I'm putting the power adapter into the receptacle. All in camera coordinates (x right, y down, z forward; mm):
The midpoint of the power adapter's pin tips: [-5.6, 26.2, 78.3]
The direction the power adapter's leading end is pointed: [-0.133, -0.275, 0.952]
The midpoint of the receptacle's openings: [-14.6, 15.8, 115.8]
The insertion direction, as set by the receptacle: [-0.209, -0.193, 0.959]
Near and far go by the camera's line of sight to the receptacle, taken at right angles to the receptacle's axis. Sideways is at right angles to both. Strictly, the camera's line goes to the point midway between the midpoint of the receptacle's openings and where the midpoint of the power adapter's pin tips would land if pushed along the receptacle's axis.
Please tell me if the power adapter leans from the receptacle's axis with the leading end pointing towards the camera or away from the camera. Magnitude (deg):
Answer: towards, 4°
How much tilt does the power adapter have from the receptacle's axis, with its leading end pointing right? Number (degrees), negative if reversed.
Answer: 5
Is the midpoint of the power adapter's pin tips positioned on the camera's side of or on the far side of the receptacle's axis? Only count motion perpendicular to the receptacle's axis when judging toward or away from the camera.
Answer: far side
